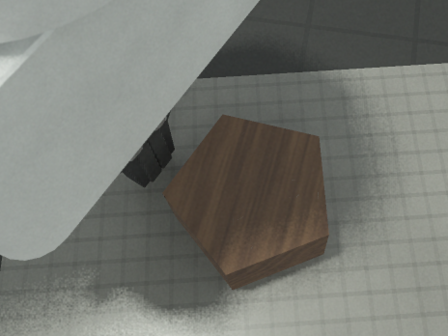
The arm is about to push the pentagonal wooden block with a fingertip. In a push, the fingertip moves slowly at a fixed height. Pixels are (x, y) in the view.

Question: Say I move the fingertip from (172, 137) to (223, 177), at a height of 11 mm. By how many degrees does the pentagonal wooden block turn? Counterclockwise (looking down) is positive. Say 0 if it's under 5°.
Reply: 0

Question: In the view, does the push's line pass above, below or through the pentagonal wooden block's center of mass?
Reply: Through it

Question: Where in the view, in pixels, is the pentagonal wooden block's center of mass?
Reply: (253, 200)

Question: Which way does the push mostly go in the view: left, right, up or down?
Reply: right
